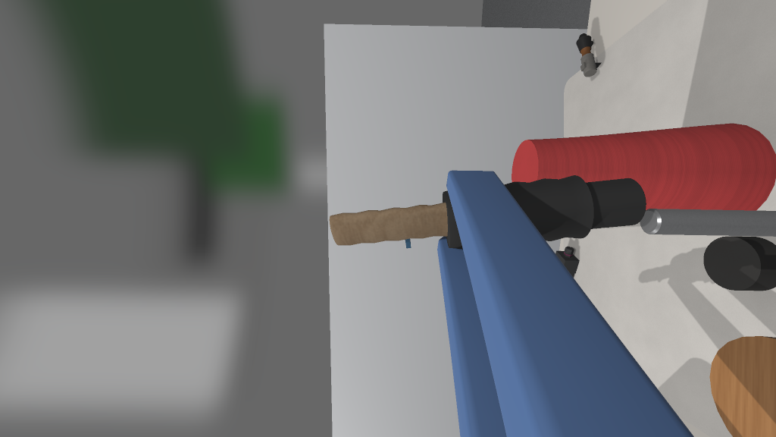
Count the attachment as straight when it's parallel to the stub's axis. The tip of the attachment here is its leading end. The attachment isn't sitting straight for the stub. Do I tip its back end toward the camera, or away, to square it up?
Toward
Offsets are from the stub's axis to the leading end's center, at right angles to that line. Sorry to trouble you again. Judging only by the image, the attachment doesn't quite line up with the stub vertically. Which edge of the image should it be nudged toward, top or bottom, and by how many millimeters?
Bottom, 5.8 mm
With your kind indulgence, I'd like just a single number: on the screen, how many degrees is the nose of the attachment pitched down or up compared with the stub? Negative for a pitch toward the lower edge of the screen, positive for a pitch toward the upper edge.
+7°
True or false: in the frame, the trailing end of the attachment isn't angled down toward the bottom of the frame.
False
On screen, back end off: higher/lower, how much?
Lower, 7°
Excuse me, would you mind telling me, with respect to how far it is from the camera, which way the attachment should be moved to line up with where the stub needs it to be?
Nearer the camera
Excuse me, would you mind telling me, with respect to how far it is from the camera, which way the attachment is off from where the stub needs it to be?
Too far from the camera
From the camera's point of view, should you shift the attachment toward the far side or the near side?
The near side
